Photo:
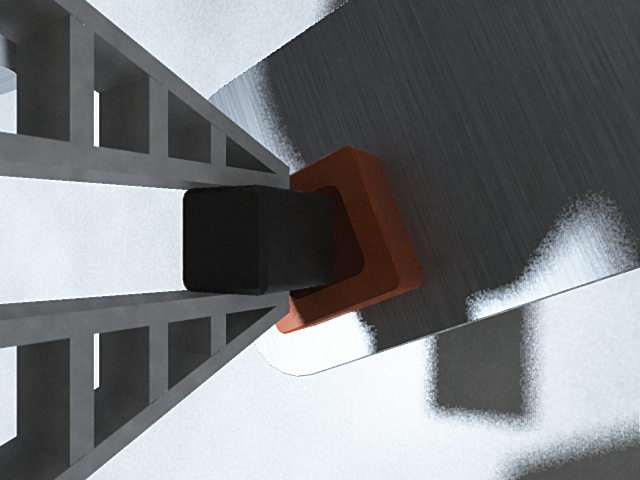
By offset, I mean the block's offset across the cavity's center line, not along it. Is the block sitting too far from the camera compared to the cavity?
Yes

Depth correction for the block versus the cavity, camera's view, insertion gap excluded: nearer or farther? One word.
nearer

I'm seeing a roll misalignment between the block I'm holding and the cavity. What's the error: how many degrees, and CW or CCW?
22° CW

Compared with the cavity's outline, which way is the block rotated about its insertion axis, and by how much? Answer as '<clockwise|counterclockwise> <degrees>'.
clockwise 22

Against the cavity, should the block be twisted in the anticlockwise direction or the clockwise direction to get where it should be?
anticlockwise
